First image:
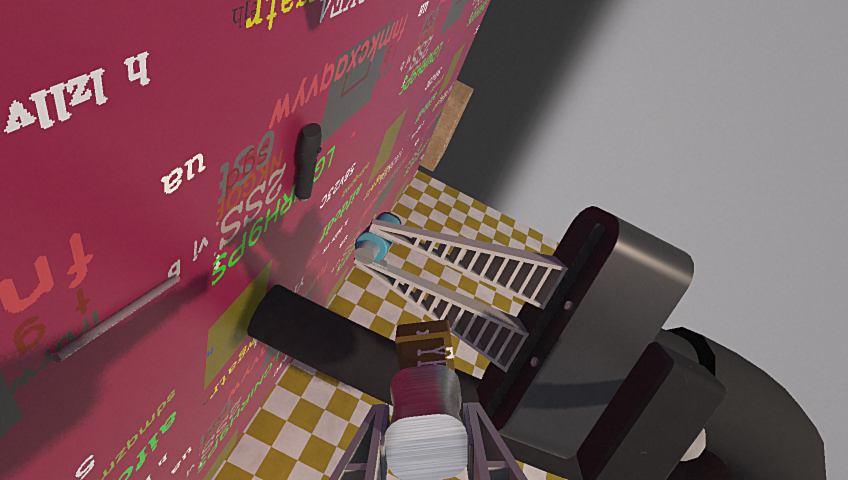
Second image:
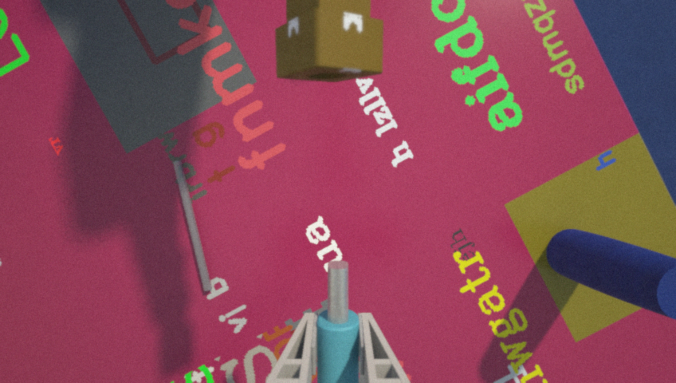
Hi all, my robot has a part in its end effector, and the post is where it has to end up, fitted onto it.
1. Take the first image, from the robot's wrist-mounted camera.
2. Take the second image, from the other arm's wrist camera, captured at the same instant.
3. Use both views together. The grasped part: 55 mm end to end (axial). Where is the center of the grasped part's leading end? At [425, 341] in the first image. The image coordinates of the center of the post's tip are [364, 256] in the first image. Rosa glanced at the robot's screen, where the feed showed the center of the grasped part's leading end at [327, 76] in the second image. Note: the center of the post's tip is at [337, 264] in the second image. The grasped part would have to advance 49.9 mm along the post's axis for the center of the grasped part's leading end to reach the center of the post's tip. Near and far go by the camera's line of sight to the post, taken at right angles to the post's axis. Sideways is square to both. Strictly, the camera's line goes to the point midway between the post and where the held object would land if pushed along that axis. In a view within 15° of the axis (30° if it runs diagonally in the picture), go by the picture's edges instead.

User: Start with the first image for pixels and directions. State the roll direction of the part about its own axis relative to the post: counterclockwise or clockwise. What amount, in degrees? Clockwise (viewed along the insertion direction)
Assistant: 33° counterclockwise
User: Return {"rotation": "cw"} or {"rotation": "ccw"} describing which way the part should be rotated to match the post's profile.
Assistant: {"rotation": "cw"}
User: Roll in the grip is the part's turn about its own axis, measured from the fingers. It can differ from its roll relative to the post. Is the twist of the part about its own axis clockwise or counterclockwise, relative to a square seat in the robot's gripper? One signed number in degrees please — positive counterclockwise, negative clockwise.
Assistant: +6
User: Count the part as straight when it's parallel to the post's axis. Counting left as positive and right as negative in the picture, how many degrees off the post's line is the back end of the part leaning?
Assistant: -4°
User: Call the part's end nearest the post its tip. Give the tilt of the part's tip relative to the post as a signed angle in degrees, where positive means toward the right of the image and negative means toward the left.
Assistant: -4°
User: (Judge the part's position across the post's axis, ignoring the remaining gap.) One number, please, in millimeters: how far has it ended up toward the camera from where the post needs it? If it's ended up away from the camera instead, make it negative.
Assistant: -5 mm
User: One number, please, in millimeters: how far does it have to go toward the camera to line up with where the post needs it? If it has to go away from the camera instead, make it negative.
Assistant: +5 mm
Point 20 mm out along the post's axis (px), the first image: [354, 268]
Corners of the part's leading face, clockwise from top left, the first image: [396, 324], [448, 318], [453, 358], [402, 364]
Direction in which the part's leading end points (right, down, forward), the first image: [-0.01, -0.25, 0.97]
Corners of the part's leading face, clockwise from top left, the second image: [274, 78], [317, 67], [384, 73], [334, 82]
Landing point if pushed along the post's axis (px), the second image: [328, 311]
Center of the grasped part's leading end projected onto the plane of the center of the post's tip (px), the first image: [431, 294]
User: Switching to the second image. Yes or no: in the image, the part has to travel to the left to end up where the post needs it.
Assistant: No
